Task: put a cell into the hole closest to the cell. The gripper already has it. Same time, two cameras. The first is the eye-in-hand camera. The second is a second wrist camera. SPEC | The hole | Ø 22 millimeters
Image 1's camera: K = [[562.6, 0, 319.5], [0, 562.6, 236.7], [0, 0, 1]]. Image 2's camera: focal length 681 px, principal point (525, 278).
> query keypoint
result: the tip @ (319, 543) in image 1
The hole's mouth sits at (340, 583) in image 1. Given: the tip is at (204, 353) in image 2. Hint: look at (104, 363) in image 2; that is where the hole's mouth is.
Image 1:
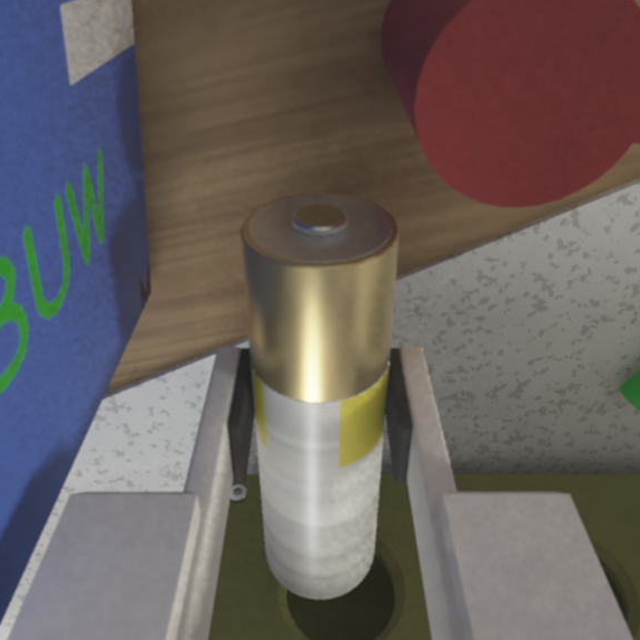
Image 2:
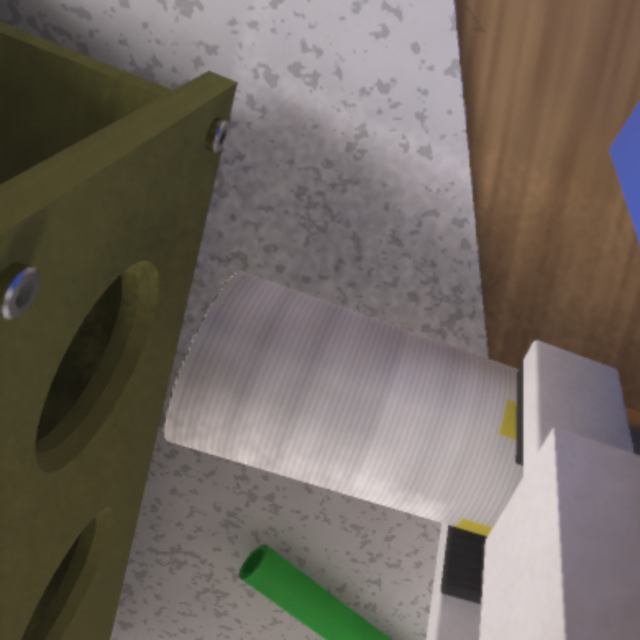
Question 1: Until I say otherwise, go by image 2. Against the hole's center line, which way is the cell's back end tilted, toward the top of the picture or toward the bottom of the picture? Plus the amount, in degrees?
0 deg
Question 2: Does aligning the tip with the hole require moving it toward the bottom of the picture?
yes
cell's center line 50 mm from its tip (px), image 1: (319, 341)
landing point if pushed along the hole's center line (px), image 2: (119, 325)
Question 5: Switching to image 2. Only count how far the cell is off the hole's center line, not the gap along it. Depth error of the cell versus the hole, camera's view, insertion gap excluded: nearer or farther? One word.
nearer
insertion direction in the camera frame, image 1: [0.00, 0.87, 0.49]
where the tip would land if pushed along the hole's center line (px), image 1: (320, 572)
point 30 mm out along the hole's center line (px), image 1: (344, 484)
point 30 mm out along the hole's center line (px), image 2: (355, 442)
